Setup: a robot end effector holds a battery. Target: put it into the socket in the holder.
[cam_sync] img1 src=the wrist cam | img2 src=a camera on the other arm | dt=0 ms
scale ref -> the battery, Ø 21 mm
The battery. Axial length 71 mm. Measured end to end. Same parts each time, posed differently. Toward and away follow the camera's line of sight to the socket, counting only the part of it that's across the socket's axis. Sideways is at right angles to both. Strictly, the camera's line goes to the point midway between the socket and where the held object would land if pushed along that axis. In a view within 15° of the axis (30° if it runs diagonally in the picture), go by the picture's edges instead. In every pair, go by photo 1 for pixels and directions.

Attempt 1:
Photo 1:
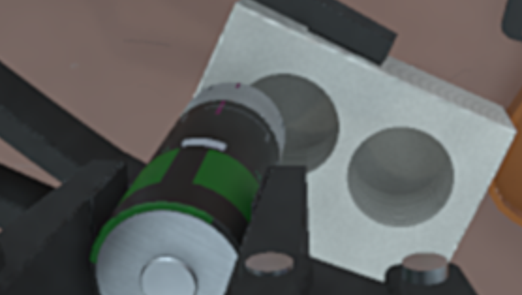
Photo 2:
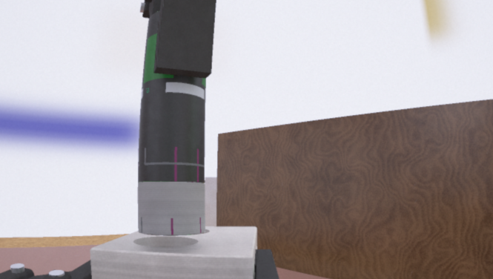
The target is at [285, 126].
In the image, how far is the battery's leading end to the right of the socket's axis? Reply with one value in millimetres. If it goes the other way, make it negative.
-8.8

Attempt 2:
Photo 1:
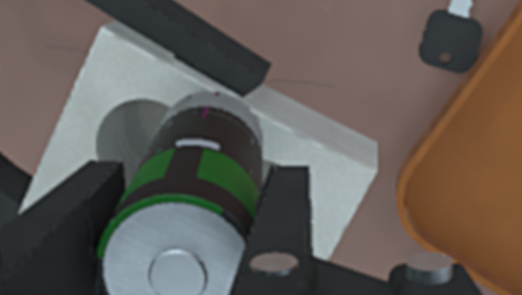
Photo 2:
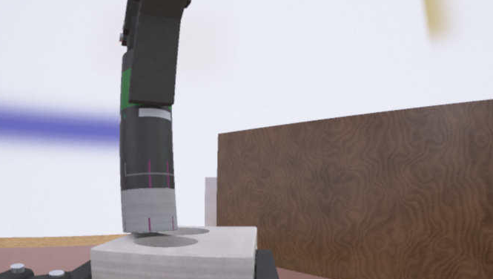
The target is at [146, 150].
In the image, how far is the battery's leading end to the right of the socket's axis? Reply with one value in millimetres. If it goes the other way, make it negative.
14.0
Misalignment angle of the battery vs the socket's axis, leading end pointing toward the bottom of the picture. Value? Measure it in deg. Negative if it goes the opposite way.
1.9
